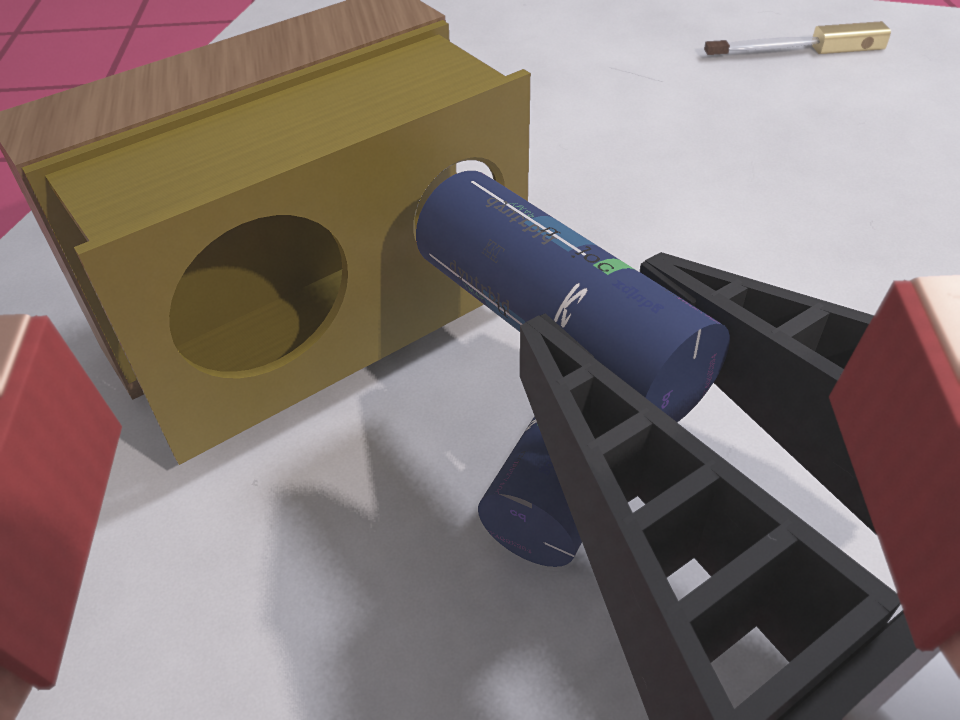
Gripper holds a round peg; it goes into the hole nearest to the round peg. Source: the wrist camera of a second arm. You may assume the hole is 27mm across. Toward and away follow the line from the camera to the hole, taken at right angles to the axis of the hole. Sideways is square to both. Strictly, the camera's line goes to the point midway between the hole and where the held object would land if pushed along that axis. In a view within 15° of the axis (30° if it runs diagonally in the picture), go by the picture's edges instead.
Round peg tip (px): [457, 219]
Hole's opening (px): [460, 209]
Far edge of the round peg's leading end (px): [483, 239]
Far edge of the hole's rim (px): [485, 230]
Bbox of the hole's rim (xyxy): [418, 162, 500, 253]
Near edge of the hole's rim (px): [432, 186]
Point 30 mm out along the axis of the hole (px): [531, 267]
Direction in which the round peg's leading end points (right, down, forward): [-0.63, -0.53, 0.57]
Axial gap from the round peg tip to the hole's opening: 14 mm
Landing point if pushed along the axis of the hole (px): [426, 193]
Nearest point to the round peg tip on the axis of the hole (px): [491, 234]
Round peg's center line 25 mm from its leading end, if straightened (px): [521, 271]
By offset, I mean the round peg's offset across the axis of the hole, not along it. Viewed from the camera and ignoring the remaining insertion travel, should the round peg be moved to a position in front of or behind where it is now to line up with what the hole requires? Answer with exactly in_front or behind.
behind
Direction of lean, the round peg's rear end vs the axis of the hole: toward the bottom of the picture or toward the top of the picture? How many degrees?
Up, 3 degrees
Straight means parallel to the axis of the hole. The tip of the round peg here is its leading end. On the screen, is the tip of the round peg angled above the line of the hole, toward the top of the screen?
No
